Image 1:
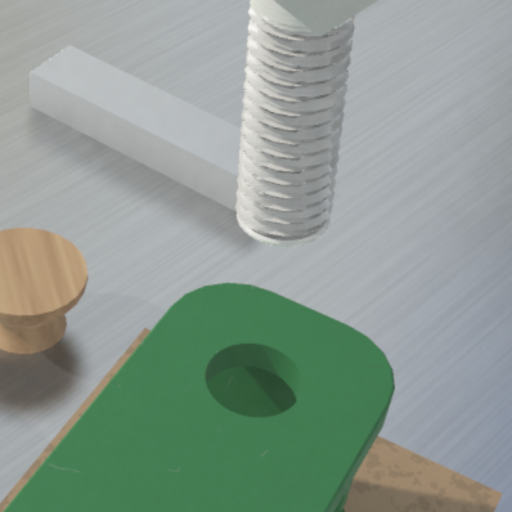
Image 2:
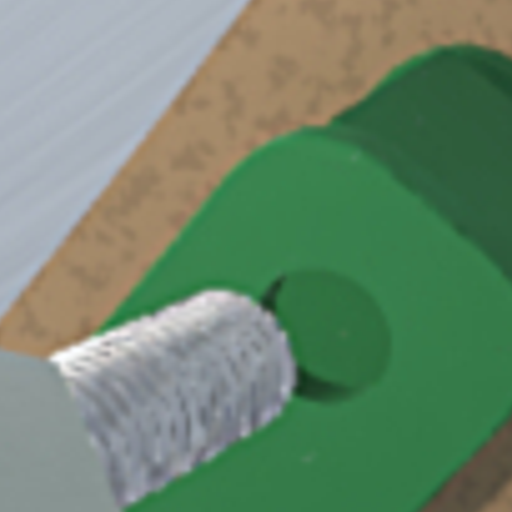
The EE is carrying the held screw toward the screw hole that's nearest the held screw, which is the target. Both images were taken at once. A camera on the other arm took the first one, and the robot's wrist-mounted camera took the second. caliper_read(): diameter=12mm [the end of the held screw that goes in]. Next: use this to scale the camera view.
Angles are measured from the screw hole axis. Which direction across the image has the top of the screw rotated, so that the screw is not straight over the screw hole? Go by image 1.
Left

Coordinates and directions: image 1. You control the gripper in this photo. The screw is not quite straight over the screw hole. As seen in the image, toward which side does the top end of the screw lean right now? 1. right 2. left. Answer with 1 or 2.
2

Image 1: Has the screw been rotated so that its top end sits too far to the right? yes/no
no

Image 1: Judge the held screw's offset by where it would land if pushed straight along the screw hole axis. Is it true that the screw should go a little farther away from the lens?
No

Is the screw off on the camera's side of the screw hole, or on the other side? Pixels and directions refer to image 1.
the other side

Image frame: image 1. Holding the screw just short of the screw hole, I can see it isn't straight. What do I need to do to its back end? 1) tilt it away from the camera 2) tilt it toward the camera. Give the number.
2
